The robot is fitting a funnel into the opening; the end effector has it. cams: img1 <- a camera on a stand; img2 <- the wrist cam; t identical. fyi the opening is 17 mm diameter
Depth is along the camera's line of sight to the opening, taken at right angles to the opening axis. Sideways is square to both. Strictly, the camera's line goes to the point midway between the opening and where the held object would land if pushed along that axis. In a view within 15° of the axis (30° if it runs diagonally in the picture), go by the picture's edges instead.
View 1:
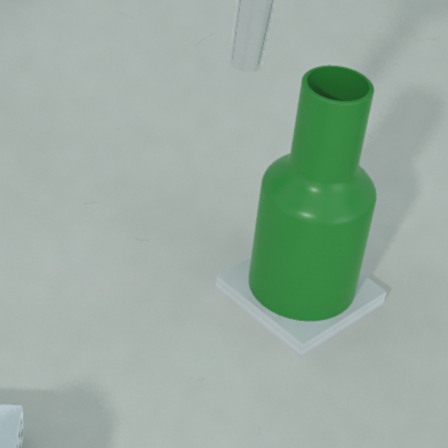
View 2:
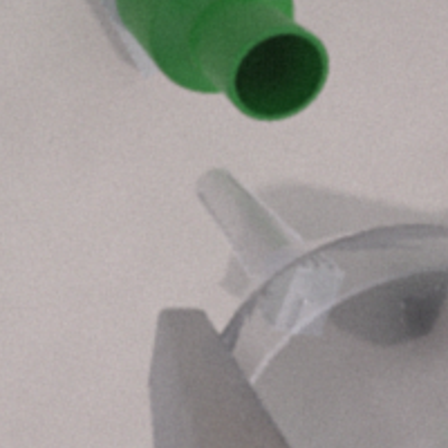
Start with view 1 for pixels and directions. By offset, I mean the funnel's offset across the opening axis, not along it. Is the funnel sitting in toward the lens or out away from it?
out
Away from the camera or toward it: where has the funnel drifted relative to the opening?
Away from it
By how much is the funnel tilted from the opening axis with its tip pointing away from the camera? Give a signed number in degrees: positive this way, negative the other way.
0
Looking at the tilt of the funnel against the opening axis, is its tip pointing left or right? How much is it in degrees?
left, 3 deg
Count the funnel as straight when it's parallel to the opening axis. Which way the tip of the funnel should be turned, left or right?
It should be turned to the right.
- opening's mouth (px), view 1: [338, 83]
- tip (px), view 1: [245, 63]
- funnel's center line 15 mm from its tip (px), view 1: [254, 13]
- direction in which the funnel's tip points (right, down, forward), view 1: [-0.16, 0.75, 0.64]
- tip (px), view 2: [216, 187]
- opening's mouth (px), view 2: [278, 75]
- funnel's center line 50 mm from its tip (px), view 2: [328, 320]
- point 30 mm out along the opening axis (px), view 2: [348, 136]
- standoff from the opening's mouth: 1.2 mm
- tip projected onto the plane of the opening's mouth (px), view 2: [214, 185]
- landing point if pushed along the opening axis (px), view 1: [244, 66]
